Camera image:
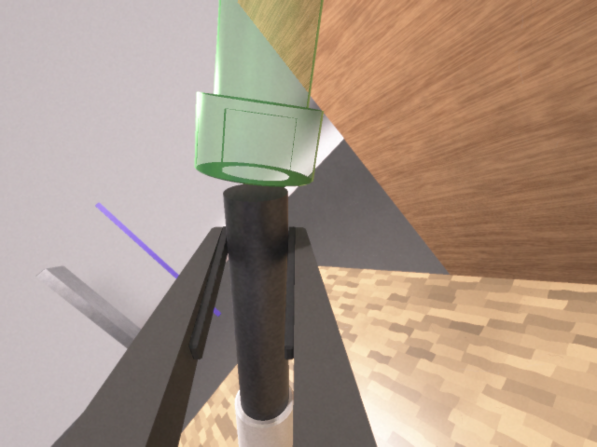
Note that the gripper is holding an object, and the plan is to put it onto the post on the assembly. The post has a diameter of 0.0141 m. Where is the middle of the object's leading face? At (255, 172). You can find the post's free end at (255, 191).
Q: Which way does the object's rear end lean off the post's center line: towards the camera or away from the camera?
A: Away

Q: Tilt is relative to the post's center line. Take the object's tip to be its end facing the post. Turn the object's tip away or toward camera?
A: away
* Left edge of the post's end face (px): (223, 192)
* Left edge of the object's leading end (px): (195, 166)
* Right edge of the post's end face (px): (288, 190)
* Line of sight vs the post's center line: 73°
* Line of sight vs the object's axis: 80°
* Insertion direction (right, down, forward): [-0.01, 0.92, 0.38]
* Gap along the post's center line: 4.2 mm
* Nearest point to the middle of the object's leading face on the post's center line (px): (255, 172)
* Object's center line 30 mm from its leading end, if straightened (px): (248, 7)
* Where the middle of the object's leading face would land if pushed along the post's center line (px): (256, 191)
